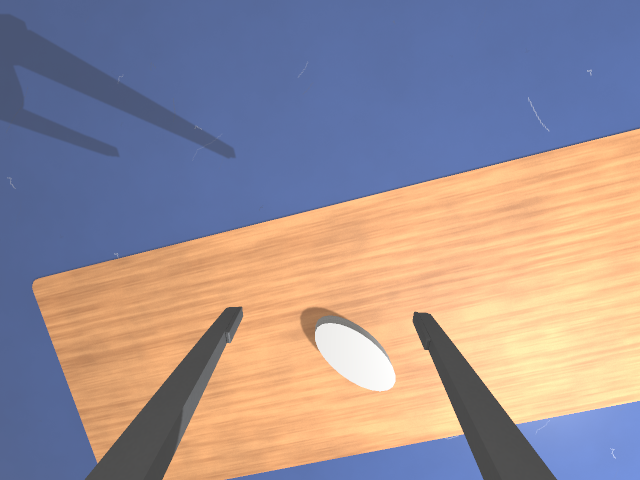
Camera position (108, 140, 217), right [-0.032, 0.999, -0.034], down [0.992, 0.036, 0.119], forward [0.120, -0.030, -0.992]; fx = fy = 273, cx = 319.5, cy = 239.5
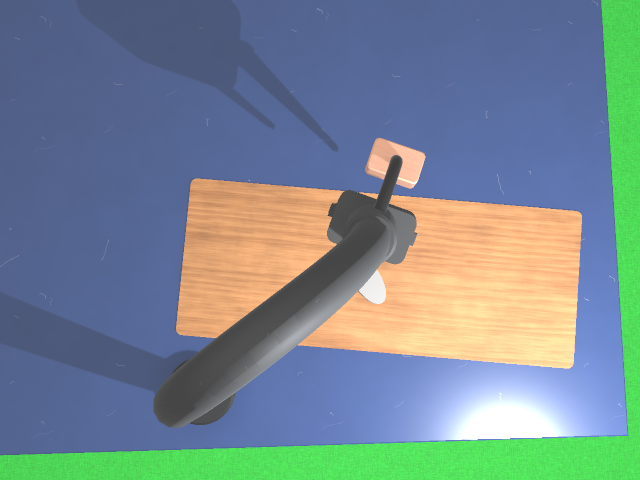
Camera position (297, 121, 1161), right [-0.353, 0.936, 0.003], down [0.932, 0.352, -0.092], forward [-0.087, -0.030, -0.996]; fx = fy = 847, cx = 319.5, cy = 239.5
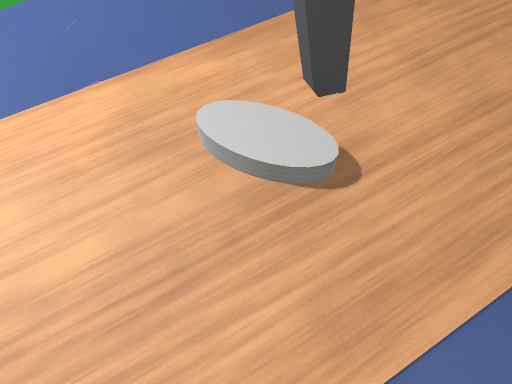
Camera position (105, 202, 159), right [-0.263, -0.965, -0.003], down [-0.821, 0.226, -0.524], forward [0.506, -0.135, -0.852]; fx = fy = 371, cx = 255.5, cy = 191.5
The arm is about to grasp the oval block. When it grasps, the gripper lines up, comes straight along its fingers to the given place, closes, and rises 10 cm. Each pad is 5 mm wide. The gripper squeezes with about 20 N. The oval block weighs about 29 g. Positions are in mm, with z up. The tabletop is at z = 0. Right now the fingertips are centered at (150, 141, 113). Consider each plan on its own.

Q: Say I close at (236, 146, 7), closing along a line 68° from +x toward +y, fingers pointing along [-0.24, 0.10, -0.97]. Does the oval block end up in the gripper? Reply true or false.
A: false

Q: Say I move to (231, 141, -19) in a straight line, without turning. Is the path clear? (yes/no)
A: no

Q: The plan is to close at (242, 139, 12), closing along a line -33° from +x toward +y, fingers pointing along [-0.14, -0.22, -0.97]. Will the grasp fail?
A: Yes
